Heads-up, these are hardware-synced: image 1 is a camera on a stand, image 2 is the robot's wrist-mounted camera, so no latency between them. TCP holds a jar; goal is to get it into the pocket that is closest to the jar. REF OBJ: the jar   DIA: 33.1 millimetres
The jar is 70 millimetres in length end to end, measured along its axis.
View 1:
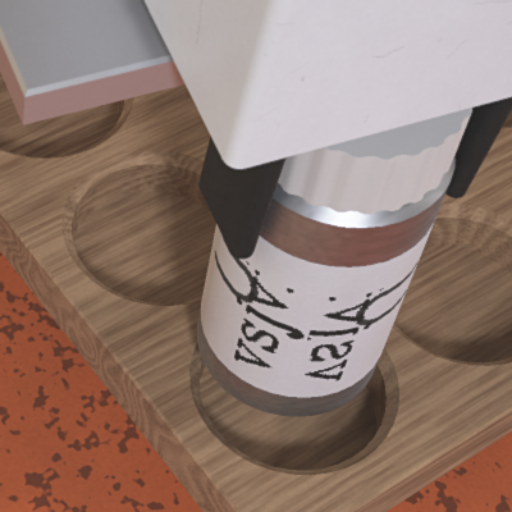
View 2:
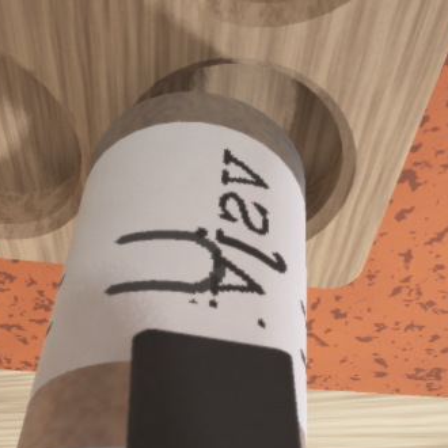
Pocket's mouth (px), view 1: (294, 381)
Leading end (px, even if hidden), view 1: (285, 344)
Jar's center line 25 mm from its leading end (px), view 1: (309, 262)
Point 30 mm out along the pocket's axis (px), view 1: (324, 286)
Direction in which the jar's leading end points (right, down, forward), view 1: [-0.05, 0.55, 0.84]
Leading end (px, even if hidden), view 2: (197, 183)
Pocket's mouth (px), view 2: (233, 175)
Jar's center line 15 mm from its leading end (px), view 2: (189, 252)
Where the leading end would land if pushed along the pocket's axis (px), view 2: (200, 165)
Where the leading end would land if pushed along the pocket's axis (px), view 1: (281, 356)

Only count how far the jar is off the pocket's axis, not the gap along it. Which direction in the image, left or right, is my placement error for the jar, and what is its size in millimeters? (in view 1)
Left, 4 mm

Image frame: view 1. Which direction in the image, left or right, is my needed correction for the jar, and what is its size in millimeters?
Right, 4 mm

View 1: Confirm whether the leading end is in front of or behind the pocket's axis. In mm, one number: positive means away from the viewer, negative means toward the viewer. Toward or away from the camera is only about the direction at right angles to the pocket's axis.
4

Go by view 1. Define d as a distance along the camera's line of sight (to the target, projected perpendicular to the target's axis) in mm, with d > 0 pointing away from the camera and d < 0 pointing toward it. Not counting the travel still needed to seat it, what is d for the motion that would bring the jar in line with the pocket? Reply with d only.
-4
